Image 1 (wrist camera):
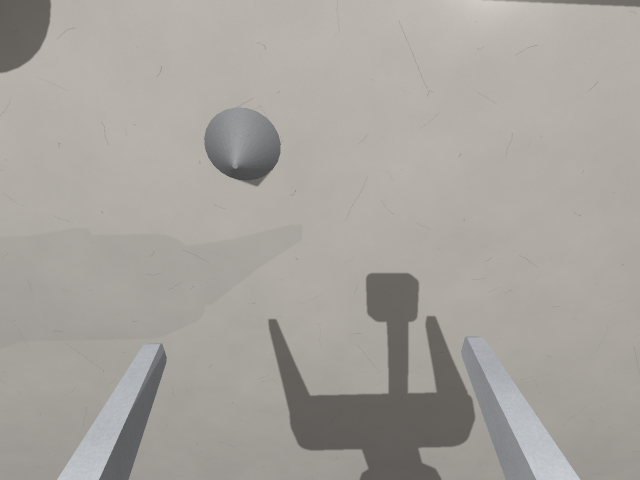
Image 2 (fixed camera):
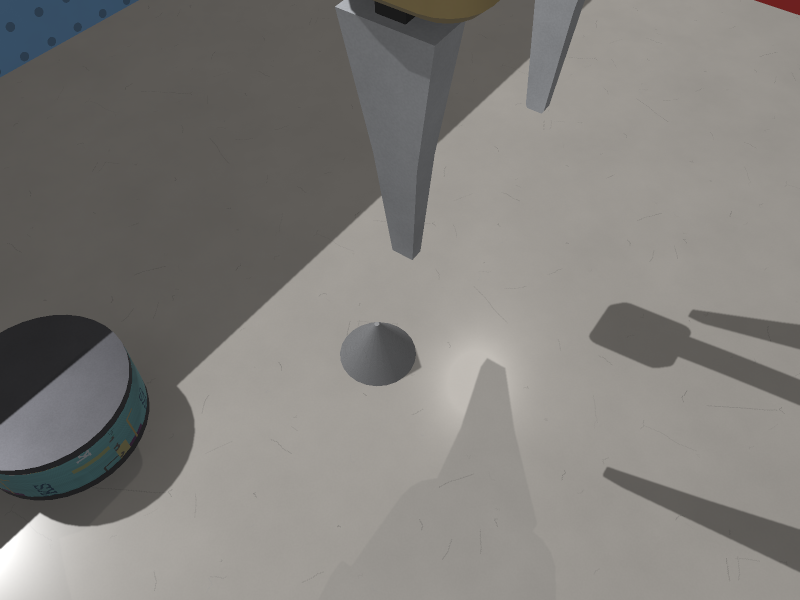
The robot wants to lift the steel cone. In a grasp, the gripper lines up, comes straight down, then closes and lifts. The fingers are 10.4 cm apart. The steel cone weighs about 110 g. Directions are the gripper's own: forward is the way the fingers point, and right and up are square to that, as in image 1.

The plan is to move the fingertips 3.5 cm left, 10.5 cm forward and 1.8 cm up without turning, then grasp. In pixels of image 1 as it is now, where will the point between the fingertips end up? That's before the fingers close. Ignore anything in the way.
(247, 174)

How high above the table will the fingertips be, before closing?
1.4 cm

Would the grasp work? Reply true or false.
false
